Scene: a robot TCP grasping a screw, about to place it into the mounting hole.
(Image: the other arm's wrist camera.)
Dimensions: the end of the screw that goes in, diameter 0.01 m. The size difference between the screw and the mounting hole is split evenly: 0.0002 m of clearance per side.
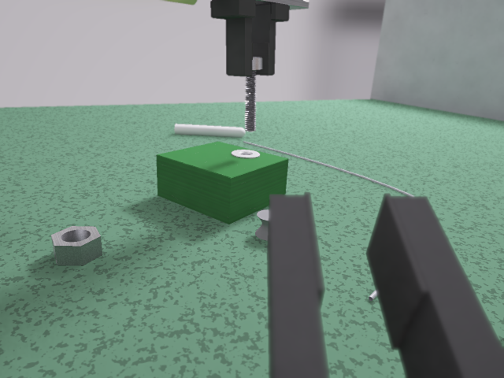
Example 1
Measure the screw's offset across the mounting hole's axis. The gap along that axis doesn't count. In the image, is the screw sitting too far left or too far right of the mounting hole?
Right
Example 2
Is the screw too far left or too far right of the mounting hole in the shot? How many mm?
Right, 3.1 mm
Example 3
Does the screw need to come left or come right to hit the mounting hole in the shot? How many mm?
Left, 3.1 mm
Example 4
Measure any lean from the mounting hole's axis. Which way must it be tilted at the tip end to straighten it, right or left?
left
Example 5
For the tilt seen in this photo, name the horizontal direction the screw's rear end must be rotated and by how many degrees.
Right, 3°
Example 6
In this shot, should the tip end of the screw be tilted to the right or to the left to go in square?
It should be tilted to the left.
